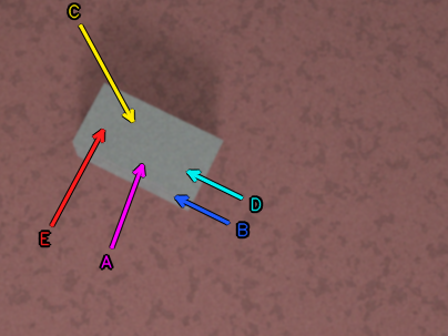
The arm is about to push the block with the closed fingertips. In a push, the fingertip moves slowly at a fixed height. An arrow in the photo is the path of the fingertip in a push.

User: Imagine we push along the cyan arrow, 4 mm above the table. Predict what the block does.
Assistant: It slides along with almost no turn.
